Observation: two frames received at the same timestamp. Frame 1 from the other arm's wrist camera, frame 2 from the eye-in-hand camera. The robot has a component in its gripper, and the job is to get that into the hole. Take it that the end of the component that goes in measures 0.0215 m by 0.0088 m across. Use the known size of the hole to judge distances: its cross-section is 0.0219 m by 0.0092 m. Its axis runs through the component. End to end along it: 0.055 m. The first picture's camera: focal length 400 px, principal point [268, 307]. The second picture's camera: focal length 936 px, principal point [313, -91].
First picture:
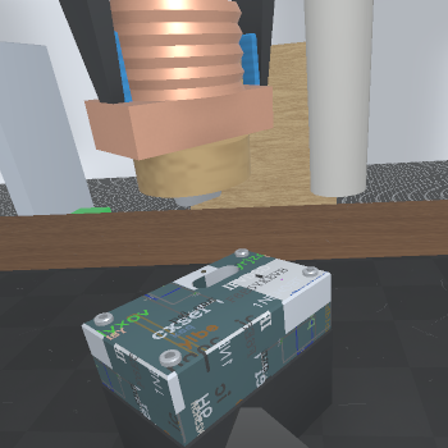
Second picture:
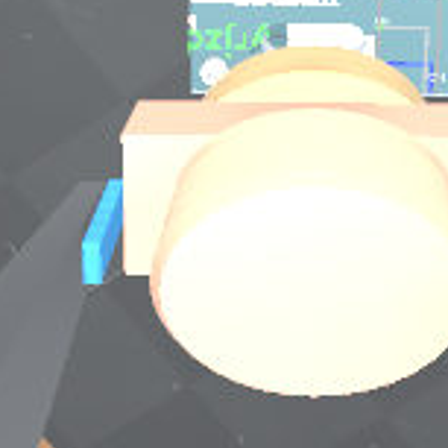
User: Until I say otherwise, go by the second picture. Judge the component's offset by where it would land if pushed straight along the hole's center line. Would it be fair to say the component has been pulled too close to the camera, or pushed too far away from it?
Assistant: pushed
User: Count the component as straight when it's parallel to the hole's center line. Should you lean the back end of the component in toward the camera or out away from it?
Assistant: away
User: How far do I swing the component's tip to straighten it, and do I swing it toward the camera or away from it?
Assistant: 5°, toward the camera
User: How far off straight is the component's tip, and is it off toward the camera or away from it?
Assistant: 5°, away from the camera
